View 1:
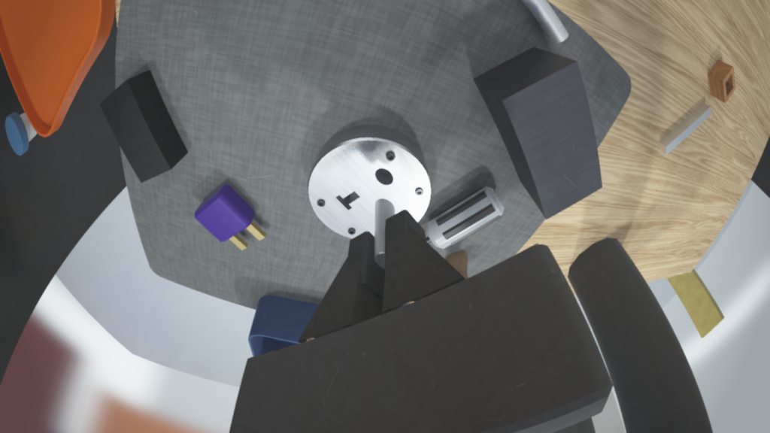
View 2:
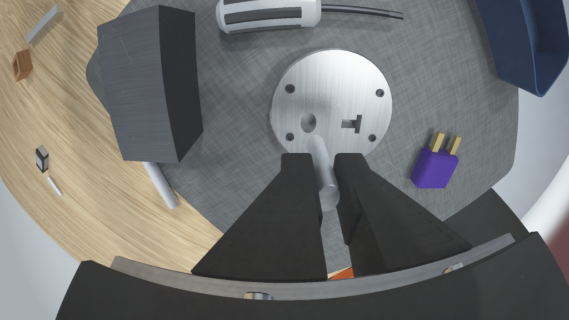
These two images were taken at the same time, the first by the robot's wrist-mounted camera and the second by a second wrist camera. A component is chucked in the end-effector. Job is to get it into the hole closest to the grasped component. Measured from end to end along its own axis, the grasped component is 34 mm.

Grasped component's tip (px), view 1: (385, 206)
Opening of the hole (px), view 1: (384, 176)
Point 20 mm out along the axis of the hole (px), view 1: (385, 198)
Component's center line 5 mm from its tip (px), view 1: (385, 213)
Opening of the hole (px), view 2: (308, 123)
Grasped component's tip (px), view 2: (314, 145)
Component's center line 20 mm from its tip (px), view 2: (321, 172)
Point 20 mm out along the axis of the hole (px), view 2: (312, 138)
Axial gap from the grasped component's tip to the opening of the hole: 26.6 mm
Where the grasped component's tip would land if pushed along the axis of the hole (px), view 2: (308, 123)
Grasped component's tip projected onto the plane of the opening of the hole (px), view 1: (383, 176)
